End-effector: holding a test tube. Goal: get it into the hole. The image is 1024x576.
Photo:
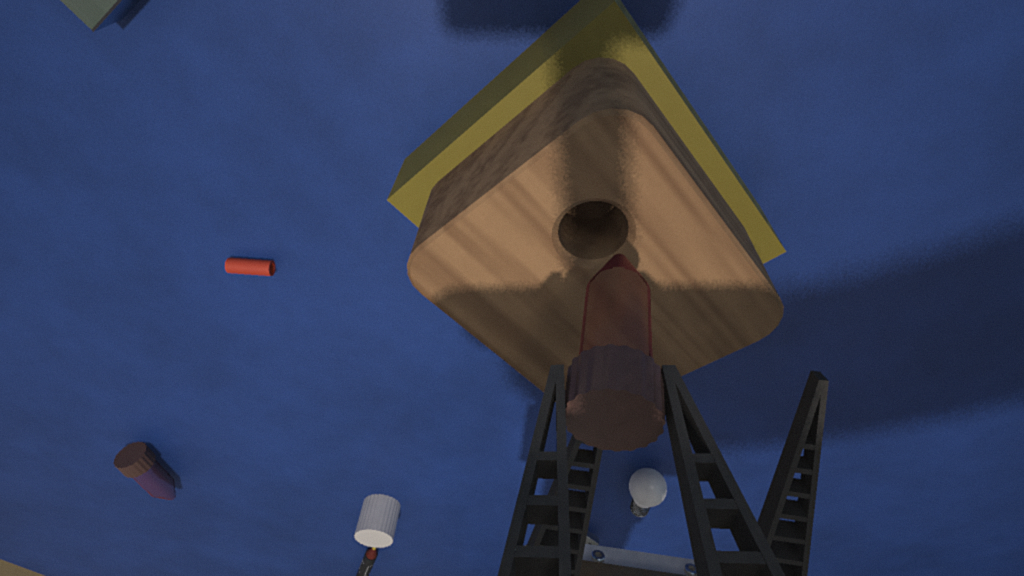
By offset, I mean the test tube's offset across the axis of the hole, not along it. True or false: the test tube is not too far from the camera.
False
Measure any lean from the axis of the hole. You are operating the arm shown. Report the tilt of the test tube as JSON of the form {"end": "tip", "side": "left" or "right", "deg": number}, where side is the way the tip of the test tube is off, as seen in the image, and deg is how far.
{"end": "tip", "side": "right", "deg": 7}
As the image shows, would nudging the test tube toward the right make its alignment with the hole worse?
Yes
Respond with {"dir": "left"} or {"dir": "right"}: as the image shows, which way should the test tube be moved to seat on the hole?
{"dir": "left"}
